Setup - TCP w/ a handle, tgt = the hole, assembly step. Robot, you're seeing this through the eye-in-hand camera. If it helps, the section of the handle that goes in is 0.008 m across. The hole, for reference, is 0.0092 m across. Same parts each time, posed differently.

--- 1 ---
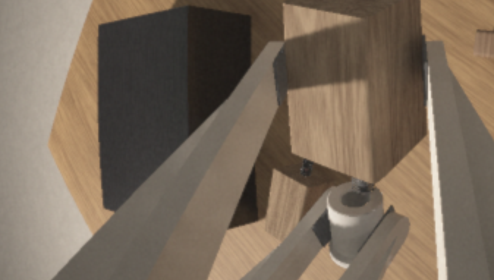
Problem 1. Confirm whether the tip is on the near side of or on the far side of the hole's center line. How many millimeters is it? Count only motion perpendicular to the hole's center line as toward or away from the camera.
4 mm to the far side
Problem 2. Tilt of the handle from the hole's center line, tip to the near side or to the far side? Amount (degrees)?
0°
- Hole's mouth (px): (354, 197)

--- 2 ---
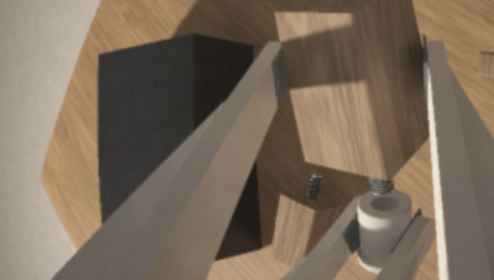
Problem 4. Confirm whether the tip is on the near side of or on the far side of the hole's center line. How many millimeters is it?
2 mm to the near side
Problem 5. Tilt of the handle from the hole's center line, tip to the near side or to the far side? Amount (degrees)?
2° to the far side
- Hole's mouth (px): (384, 202)
